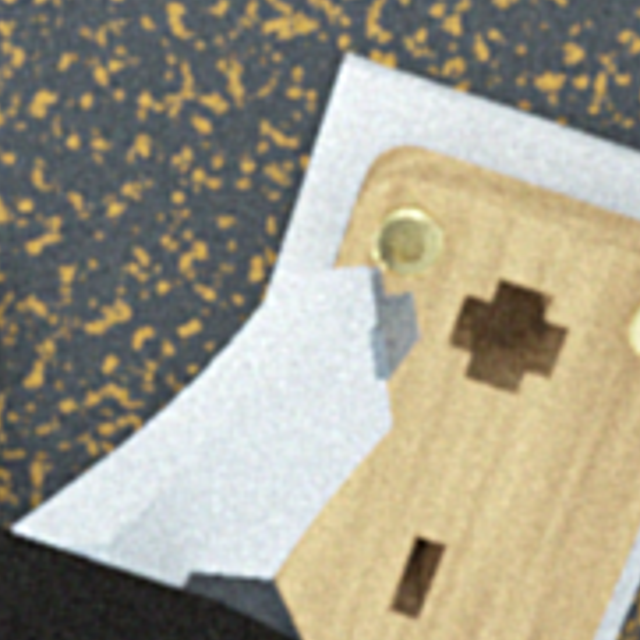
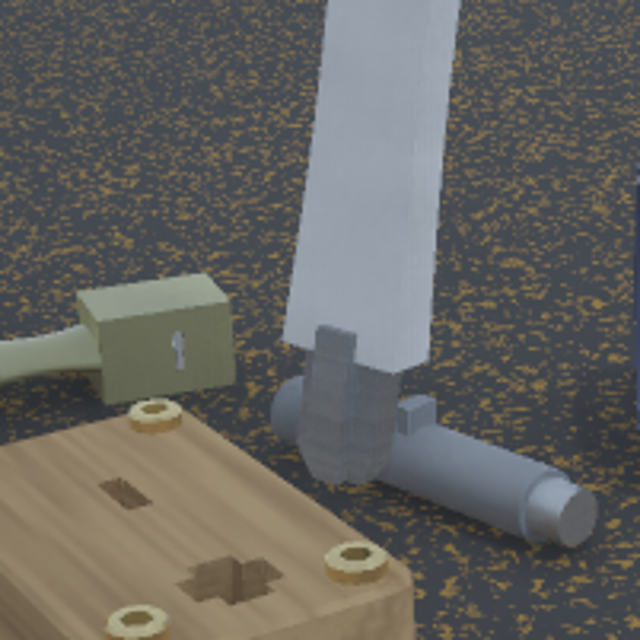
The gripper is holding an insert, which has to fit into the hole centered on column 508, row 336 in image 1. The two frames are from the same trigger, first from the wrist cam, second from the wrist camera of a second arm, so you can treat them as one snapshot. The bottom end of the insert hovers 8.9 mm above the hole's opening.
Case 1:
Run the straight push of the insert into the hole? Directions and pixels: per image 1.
No. Swing the insert's rear end 9° right and 4° away from the camera, pivoting on its tip. Turn it 27° clockwise, as seen from its rear end. Move the insert 13 mm right and 5 mm away from the camera. Then guide it straight in.

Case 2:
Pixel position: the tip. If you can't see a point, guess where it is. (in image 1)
[372, 312]

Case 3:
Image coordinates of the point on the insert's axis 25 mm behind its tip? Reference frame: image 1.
[307, 388]

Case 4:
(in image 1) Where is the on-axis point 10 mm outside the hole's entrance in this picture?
[509, 372]

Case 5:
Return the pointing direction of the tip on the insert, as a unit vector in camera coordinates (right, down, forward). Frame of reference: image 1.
[0.23, -0.25, 0.94]

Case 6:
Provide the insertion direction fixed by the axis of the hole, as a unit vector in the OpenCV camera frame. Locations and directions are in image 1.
[0.08, -0.32, 0.94]

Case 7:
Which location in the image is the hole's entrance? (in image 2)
[230, 579]

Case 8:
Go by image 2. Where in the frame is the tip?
[341, 473]

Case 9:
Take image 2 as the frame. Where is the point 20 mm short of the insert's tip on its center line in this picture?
[361, 289]

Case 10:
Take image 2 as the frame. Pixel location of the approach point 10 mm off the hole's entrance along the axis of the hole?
[223, 492]

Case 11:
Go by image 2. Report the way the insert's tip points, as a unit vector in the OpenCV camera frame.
[-0.11, 0.92, 0.37]

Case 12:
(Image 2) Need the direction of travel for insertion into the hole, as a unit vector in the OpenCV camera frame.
[0.04, 0.90, 0.44]

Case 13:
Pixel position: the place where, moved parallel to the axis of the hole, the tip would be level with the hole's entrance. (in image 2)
[345, 550]

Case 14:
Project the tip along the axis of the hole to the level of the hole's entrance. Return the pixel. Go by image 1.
[376, 283]
